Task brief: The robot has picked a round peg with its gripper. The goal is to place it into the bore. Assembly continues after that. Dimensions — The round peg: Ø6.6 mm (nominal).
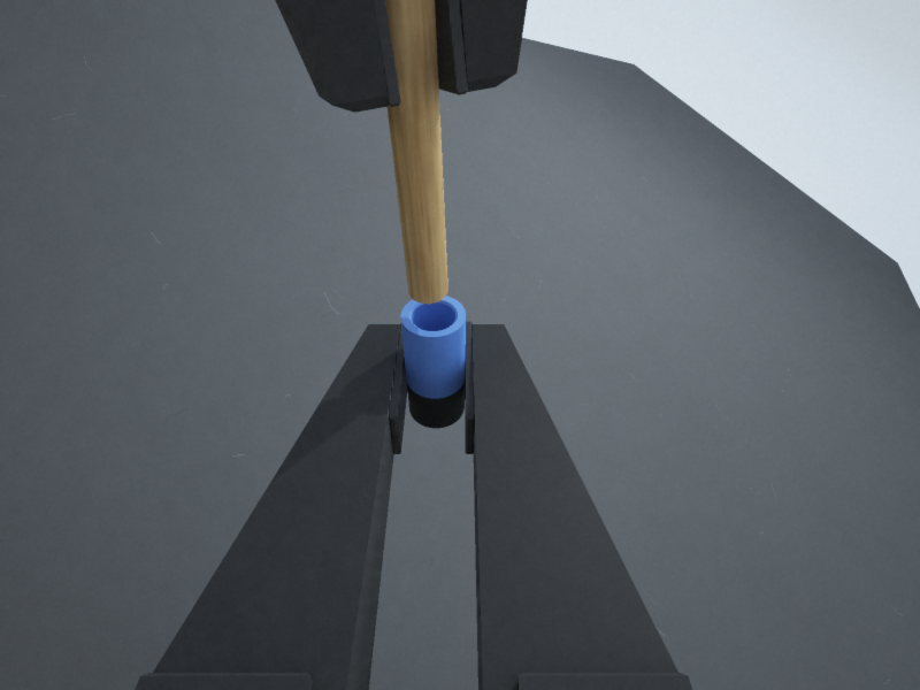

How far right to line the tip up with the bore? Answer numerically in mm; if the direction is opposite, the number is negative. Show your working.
Tip at x=428, y=292, bore at x=433, y=314
Gap along the axis ≈ 3.4 mm
Pushed straight in, it lands at x=429, y=307
Its miss has a component of 3.9 px left
Scale that way ≈ 5.91 px/mm
Offset = 3.9 / 5.91 = 0.7 mm
=> +0.7
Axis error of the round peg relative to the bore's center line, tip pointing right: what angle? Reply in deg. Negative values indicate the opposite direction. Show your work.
Tip at x=428, y=292
30 mm back along its center line: x=414, y=114
If it were straight, that would be at x=420, y=109
The difference has a component of 6.5 px left
At about 7.86 px/mm, that's 6.5 / 7.86 = 0.8 mm
Its rear end leans asin(0.8 / 30) = 2° that way, so its tip points right
=> +2
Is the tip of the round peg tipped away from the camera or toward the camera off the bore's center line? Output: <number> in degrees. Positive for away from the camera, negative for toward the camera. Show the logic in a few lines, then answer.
If it were straight, the round peg would be seen about 52° from end-on
It's seen about 48° from end-on
Its rear end leans 52 - 48 = 4° toward the camera, so its tip points away from the camera
=> +4
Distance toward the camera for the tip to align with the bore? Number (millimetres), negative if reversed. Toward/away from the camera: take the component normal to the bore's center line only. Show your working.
Tip at x=428, y=292, bore at x=433, y=314
Gap along the axis ≈ 3.4 mm
Pushed straight in, it lands at x=429, y=307
Its miss has a component of 7.1 px away from the camera
Scale that way ≈ 3.84 px/mm
Offset = 7.1 / 3.84 = 1.8 mm
=> +1.8
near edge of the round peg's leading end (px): x=429, y=303
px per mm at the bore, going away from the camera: 3.9
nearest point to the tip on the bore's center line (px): x=432, y=299
